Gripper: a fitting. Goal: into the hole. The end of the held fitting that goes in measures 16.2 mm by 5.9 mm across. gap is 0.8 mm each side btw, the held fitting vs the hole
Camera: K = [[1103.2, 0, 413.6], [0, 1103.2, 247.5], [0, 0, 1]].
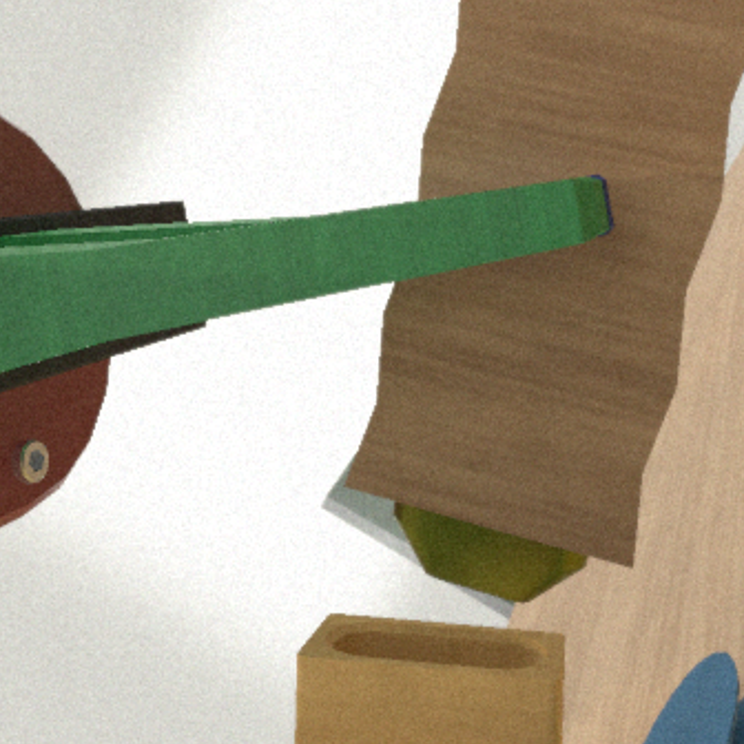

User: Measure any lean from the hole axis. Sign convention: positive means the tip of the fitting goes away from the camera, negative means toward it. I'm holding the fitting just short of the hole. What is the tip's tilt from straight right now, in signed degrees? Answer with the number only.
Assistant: 3
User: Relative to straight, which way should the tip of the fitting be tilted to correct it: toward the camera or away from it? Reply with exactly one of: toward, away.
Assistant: toward
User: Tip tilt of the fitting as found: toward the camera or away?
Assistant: As found, the tip is tilted 3° away from the camera.
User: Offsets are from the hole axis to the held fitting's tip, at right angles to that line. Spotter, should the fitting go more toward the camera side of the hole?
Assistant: No
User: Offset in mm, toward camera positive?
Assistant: 4.0 mm
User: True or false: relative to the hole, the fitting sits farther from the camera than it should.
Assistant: False
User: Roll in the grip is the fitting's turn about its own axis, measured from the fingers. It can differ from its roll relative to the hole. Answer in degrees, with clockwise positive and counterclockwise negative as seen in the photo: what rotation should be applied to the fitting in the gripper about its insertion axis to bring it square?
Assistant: +7°
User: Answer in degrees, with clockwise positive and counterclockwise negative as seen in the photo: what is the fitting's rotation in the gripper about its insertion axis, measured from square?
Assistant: -7°
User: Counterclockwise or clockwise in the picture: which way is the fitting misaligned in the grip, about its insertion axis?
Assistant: counterclockwise
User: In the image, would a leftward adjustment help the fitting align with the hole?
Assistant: Yes
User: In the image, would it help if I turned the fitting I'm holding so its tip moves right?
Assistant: Yes
